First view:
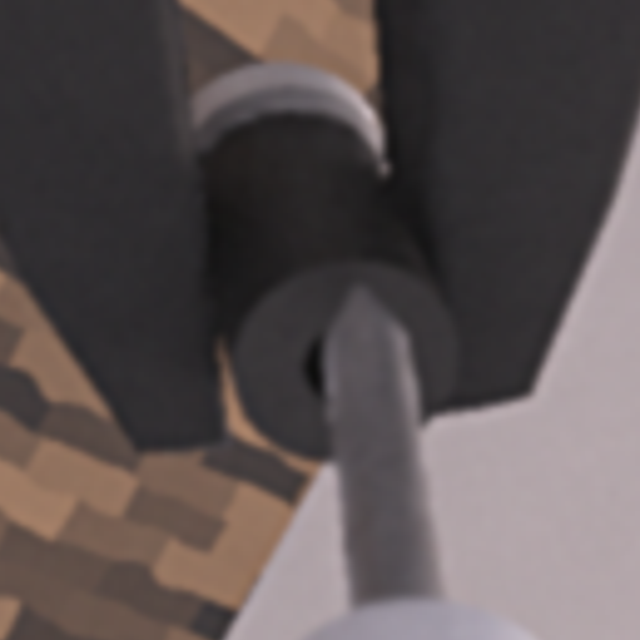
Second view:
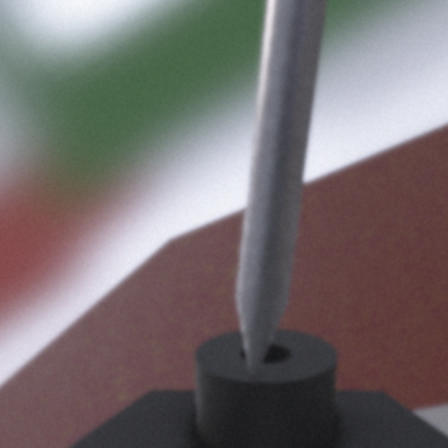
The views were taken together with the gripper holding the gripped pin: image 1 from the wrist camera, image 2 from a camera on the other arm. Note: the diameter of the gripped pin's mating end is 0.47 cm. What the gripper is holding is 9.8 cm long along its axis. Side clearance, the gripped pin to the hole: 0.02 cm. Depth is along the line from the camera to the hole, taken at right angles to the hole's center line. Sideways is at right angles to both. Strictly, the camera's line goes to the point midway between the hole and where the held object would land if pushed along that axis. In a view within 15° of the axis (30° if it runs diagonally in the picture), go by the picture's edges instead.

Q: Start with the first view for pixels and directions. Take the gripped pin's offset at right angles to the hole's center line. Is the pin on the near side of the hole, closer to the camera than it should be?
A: Yes
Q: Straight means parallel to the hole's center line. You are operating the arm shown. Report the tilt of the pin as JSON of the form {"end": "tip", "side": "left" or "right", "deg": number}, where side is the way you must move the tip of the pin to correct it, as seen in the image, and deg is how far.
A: {"end": "tip", "side": "left", "deg": 7}
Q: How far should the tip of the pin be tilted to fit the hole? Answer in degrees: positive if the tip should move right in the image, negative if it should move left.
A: -7°
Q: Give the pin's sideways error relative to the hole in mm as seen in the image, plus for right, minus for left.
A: +2.4 mm
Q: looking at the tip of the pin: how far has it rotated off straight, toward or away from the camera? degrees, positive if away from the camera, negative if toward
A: -2°
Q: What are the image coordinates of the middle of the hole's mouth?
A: (344,365)
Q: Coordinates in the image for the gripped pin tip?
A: (357,288)
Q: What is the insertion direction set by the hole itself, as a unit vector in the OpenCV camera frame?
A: [-0.02, -0.47, 0.88]
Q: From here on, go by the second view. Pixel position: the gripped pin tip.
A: (253,373)
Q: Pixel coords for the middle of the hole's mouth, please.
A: (265,353)
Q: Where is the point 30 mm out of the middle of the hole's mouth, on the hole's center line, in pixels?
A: (266,17)
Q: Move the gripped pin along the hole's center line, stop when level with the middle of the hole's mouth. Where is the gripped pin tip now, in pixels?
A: (253,374)
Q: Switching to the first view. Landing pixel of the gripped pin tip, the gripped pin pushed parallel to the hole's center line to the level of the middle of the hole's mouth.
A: (357,287)
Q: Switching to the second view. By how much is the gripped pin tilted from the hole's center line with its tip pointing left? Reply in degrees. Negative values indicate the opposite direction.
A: 7
